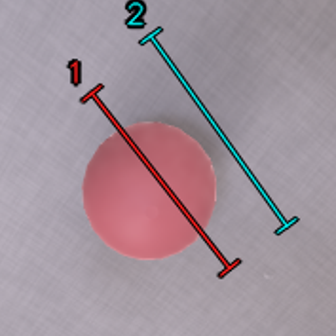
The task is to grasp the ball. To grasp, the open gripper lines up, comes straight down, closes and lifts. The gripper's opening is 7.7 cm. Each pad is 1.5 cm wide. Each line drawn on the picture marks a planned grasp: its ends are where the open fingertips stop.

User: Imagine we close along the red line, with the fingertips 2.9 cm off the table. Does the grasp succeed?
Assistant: Yes.
